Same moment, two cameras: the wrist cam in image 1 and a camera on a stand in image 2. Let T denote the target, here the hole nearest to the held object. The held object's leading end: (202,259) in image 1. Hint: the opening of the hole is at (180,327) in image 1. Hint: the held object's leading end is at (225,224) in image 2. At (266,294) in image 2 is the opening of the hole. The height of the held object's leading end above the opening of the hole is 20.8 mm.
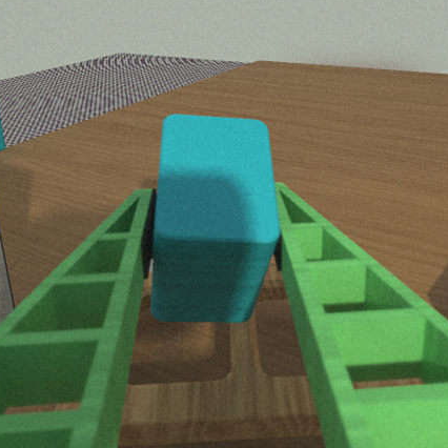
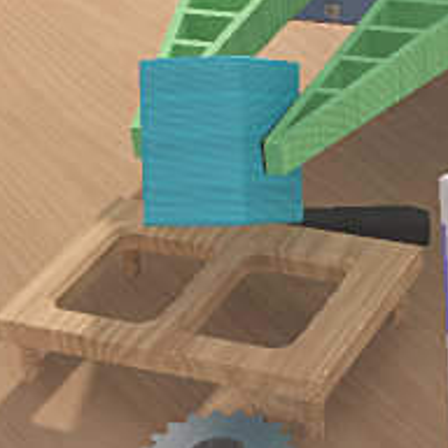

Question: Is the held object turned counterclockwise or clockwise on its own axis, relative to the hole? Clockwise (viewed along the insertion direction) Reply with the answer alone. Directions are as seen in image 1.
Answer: counterclockwise
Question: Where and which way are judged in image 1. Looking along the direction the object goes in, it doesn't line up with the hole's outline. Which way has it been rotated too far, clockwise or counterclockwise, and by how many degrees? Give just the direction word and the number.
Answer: counterclockwise 2
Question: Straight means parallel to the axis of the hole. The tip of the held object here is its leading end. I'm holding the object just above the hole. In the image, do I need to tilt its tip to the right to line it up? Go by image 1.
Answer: Yes
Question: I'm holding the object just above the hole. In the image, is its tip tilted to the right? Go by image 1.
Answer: No
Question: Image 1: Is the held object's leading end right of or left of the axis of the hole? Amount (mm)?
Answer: 8 mm right
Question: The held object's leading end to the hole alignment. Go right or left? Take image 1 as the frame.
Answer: left
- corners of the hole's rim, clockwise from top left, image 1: (139,289), (228,285), (231,374), (117,380)
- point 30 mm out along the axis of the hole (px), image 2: (254,190)
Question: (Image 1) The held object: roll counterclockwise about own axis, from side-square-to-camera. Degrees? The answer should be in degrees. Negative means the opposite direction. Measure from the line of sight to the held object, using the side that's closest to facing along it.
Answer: +8
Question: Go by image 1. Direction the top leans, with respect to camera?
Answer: Toward the camera.
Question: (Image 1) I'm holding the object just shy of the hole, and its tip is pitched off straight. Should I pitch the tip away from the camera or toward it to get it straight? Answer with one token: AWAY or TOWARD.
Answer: TOWARD
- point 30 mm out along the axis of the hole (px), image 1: (172,237)
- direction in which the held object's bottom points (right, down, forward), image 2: [0.02, 0.99, 0.12]
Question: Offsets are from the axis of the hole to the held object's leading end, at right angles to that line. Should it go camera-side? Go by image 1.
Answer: Yes.
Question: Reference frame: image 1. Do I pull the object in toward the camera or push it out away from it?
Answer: Pull it in toward the camera, 2 mm.
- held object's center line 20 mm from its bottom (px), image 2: (222,142)
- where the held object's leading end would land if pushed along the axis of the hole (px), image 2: (233,295)
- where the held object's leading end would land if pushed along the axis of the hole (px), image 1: (206,319)
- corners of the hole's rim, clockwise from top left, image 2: (248,246), (351,263), (285,346), (177,326)
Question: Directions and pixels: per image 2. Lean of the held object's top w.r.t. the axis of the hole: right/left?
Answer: right
